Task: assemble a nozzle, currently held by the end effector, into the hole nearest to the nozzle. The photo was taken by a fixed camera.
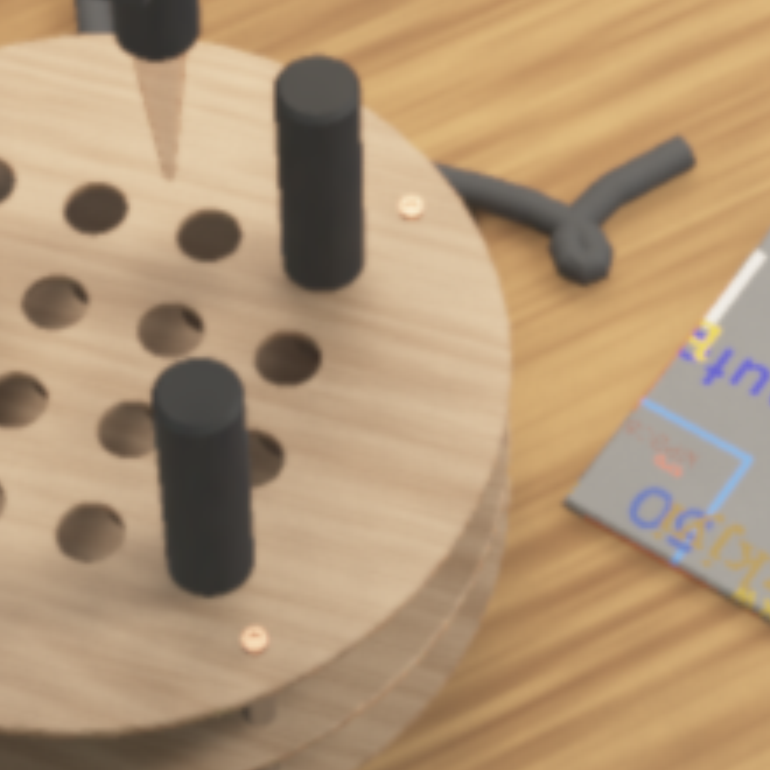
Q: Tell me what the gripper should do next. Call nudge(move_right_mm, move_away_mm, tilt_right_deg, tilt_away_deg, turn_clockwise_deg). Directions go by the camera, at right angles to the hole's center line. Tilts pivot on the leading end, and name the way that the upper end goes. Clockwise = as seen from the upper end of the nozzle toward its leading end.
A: nudge(5.3, -2.3, 0, 0, 0)
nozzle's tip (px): (169, 176)
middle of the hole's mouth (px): (208, 235)
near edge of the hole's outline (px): (211, 262)
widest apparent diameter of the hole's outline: 68 px
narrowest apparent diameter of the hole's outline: 54 px
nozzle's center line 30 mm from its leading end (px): (159, 51)
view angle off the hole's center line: 36.6 deg
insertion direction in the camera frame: [0.02, 0.67, 0.74]
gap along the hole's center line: 12.4 mm
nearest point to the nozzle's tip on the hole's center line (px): (205, 185)
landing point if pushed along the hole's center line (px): (173, 225)
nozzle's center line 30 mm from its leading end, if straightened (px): (158, 51)
